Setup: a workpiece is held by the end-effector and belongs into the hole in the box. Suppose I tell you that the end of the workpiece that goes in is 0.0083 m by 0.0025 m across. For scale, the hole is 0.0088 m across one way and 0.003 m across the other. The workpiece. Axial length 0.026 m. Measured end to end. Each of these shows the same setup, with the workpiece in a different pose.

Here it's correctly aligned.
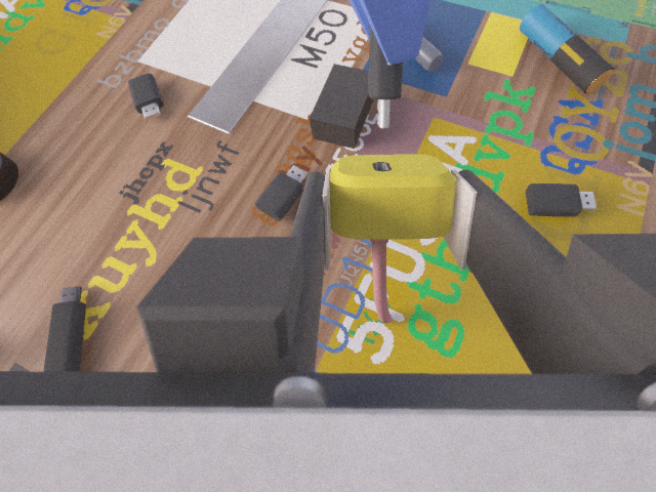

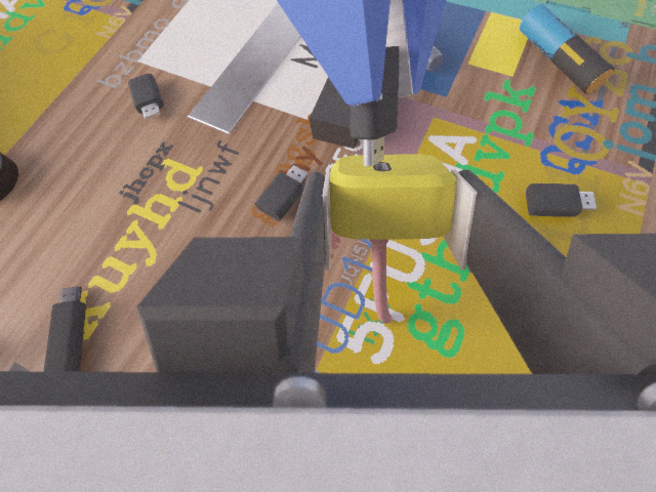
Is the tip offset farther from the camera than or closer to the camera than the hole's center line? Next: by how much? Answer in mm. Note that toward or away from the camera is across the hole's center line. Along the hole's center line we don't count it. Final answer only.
Closer, 8.2 mm

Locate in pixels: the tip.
(374, 162)

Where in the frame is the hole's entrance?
(381, 166)

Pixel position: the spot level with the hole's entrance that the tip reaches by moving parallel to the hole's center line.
(373, 174)

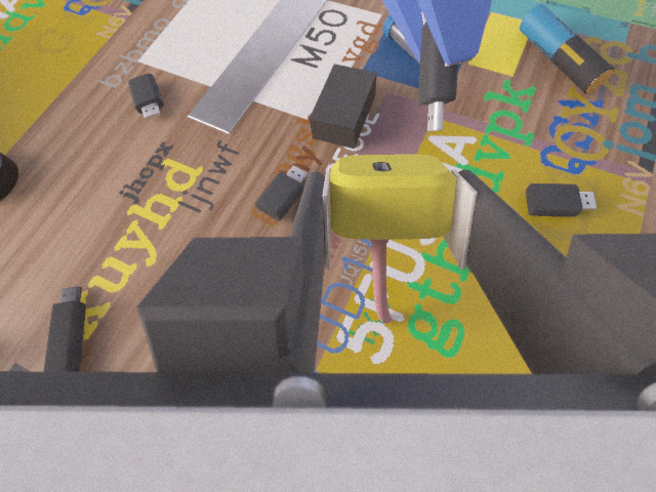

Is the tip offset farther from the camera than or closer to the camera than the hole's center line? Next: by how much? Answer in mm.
Farther, 3.0 mm

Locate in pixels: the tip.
(434, 131)

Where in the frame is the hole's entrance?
(381, 166)

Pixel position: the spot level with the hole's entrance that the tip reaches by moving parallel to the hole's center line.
(431, 165)

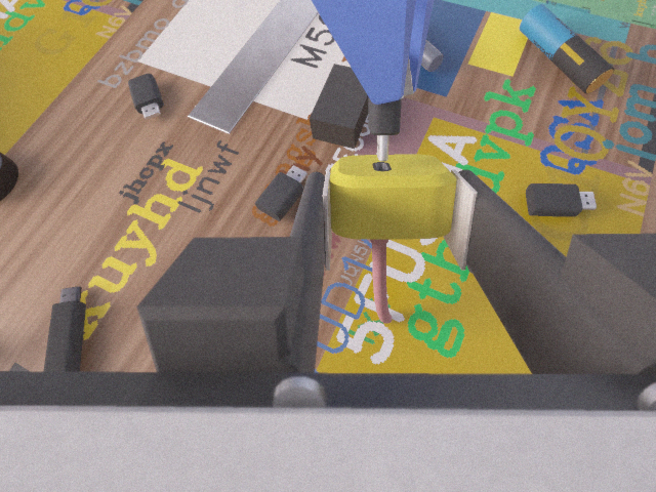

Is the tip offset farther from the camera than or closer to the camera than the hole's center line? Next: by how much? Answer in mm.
Farther, 0.1 mm

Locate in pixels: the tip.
(382, 158)

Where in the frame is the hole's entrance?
(381, 166)

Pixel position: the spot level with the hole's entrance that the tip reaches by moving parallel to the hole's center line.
(382, 166)

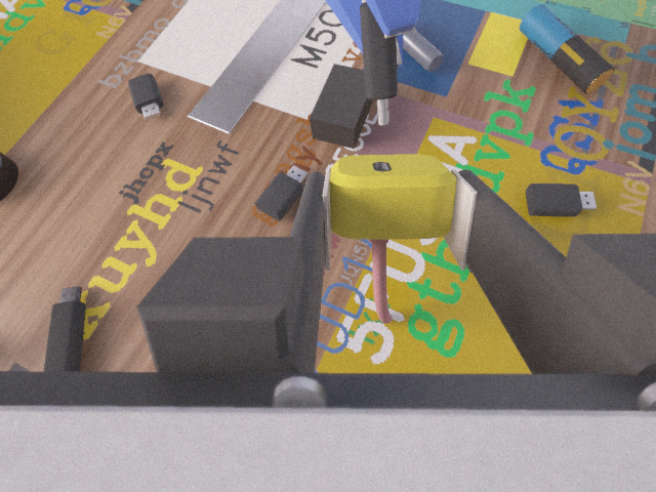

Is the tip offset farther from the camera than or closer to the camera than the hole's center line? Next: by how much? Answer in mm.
Closer, 1.4 mm

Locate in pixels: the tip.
(383, 120)

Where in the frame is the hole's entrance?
(381, 166)

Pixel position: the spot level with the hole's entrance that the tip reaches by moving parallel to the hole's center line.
(382, 167)

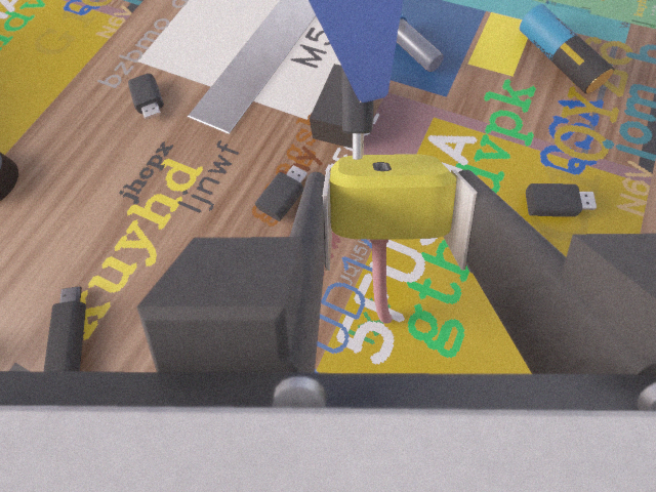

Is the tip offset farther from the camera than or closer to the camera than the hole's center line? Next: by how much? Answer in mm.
Closer, 0.8 mm

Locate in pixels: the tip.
(358, 156)

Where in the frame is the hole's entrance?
(381, 166)

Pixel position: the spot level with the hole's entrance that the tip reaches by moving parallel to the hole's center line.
(358, 167)

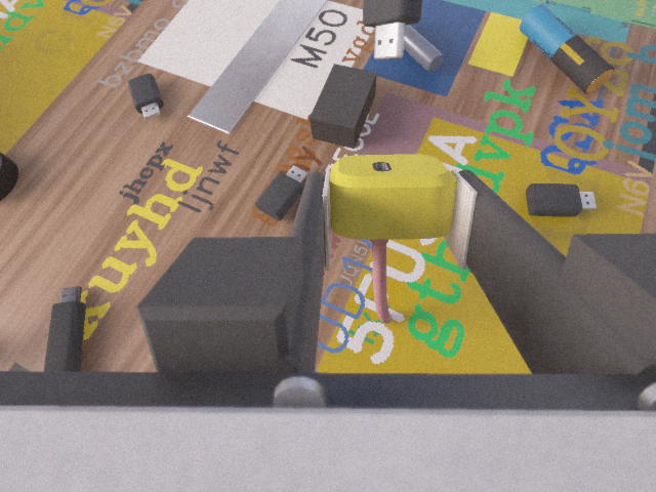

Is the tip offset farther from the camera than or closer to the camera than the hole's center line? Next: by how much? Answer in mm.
Closer, 3.8 mm

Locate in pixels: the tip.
(388, 58)

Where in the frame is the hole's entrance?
(381, 166)

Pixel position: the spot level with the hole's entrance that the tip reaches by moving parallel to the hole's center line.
(384, 170)

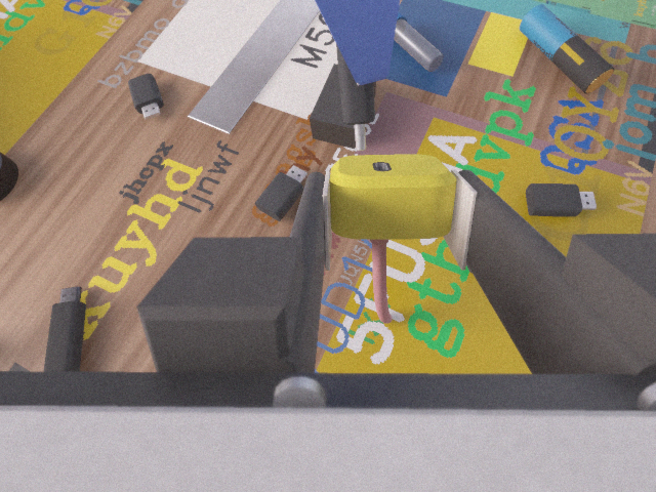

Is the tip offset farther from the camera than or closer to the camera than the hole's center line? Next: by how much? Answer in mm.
Closer, 6.5 mm

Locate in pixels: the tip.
(360, 145)

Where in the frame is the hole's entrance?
(381, 166)

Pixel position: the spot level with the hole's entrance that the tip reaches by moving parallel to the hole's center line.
(360, 172)
